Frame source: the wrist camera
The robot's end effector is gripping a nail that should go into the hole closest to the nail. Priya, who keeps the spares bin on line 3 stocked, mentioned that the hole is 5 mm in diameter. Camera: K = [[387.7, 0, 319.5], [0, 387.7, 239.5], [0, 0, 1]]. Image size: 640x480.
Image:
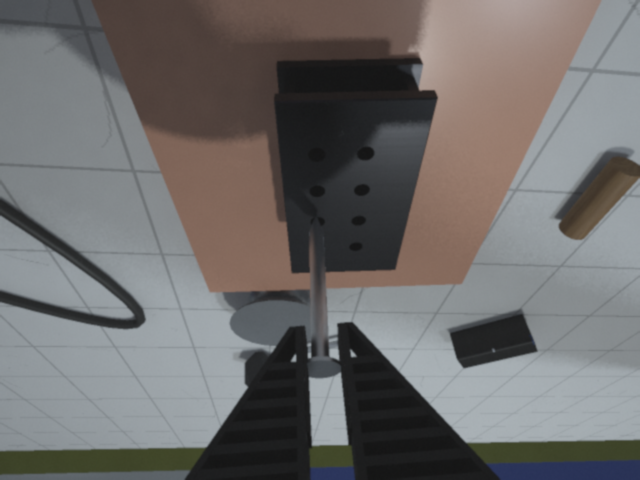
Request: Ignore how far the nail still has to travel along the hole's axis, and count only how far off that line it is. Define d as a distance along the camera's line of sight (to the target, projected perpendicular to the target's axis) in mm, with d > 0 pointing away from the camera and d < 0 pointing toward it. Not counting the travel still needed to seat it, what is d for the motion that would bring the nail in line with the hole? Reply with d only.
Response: 2.4

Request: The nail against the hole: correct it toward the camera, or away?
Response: away

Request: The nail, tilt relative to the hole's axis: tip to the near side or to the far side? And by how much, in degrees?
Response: far side, 2°

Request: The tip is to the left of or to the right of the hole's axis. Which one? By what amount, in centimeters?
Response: left, 0.05 cm
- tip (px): (315, 217)
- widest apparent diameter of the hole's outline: 15 px
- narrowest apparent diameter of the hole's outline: 10 px
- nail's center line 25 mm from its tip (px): (317, 277)

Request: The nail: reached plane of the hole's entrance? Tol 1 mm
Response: yes
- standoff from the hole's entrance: 0.02 cm
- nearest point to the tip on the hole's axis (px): (317, 222)
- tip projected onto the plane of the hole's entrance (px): (315, 217)
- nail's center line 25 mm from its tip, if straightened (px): (318, 279)
